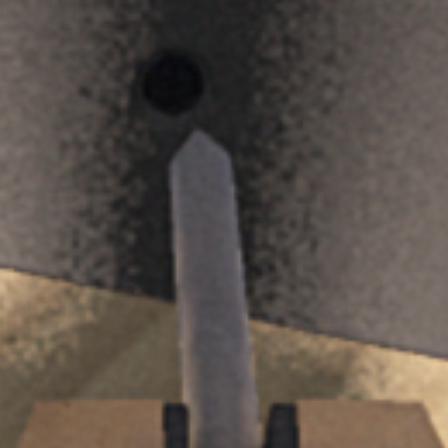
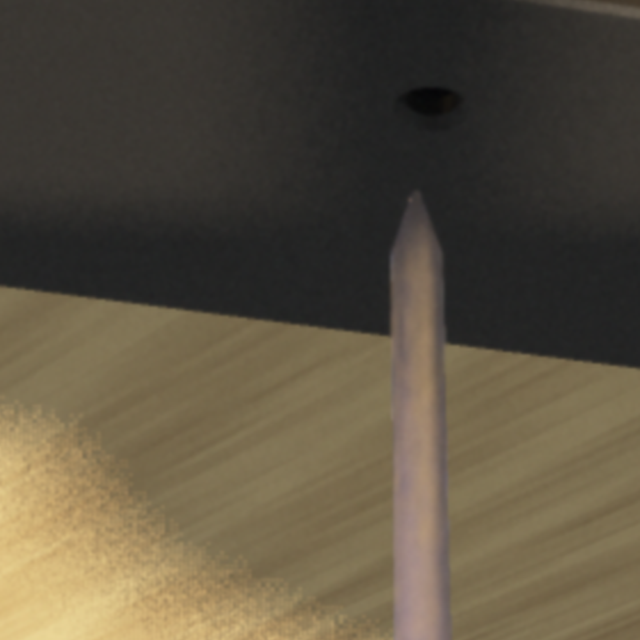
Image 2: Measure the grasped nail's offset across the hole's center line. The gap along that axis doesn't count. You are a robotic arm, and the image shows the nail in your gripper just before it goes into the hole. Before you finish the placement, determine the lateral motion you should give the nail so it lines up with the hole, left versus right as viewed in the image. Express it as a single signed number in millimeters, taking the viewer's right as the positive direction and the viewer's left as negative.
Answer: +0.8 mm

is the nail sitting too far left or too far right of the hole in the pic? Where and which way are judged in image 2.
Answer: too far left

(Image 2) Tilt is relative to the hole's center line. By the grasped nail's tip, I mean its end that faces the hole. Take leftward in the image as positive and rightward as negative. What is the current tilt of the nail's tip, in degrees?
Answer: 2°

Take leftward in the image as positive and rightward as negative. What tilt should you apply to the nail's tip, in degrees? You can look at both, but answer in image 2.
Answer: -2°
